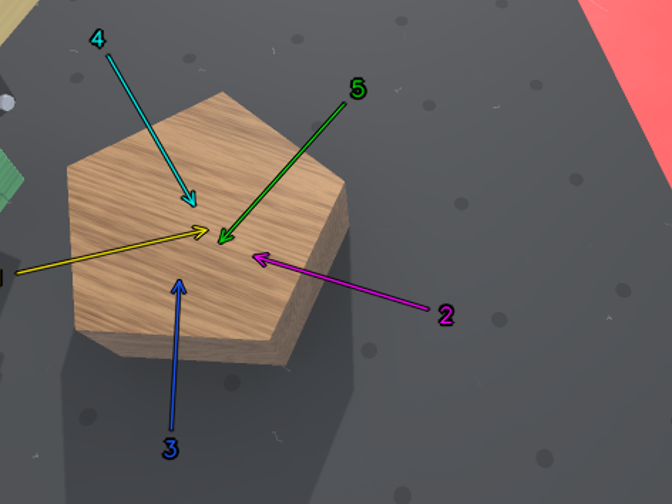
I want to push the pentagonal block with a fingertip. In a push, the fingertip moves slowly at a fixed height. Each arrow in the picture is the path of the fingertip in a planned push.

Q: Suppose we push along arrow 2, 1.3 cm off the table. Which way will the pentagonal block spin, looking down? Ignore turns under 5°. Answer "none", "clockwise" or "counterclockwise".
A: none
